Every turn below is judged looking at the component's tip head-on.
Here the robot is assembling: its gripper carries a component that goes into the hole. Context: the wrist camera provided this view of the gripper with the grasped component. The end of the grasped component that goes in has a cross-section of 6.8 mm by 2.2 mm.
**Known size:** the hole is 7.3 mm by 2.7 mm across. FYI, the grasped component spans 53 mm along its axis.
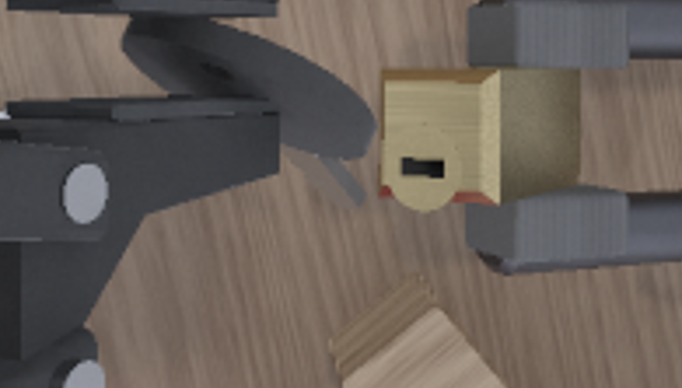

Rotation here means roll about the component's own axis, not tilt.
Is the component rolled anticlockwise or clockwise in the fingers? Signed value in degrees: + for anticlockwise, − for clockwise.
+17
